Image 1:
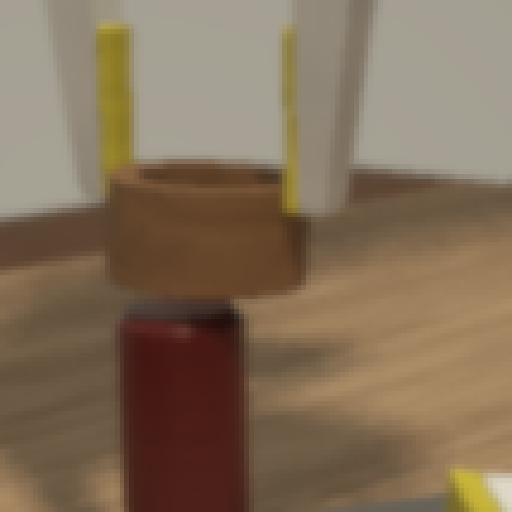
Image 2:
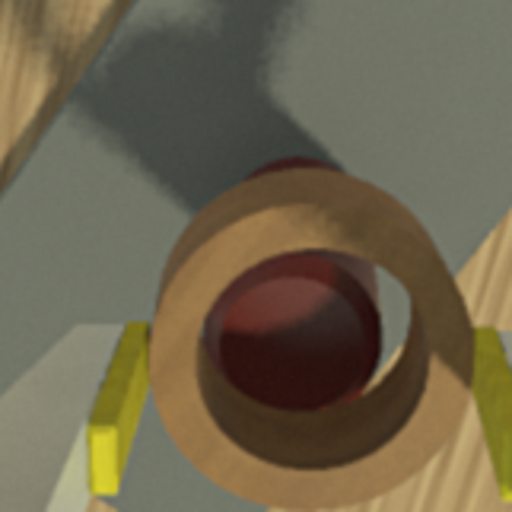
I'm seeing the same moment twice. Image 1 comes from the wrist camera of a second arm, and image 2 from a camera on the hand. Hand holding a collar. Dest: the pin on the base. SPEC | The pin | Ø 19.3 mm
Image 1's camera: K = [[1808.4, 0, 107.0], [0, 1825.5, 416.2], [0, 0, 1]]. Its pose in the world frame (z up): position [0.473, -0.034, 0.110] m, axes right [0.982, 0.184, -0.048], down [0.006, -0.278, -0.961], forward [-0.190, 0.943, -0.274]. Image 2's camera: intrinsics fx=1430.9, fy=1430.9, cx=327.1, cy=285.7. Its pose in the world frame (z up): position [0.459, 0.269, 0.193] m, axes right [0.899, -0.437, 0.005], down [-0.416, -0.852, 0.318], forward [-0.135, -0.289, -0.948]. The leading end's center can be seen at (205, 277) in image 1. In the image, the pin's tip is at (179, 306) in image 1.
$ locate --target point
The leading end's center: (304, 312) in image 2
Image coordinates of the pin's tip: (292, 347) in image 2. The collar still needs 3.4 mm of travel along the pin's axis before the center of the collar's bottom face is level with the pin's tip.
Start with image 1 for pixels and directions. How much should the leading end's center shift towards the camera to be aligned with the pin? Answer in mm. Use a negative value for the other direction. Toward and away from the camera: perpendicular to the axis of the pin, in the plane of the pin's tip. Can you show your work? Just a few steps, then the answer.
Image 1: leading end at (205, 277), pin at (179, 306)
Image 2: leading end at (304, 312), pin at (292, 347)
Let g be the gap along the axis, d the offset away from image 1's camera, and s the offset to the right in image 1
s ≈ 4.0 mm
In image 1 it looks 4.1 mm out along the axis: 0.98 g + 0.22 d = 4.1
In image 2 it looks -3.5 mm out along the axis: 0.36 g - 0.74 d - 0.57 s = -3.5
Solving: g = 3.4 mm, d = 3.3 mm
Answer: 3.3
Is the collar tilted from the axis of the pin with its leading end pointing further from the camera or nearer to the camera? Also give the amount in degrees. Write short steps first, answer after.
If it were straight, the collar would be seen about 78° from end-on
It's seen about 78° from end-on
Its back end leans 78 - 78 = 0°
Answer: 0 degrees
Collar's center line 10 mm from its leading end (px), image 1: (208, 209)
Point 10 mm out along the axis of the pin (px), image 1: (177, 238)
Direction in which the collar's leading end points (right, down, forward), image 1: [-0.02, 0.96, 0.28]
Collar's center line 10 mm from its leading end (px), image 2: (310, 344)
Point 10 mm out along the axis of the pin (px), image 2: (290, 383)
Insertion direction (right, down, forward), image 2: [-0.01, -0.32, 0.95]
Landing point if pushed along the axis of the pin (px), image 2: (304, 301)
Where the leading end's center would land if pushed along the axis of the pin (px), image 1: (206, 300)
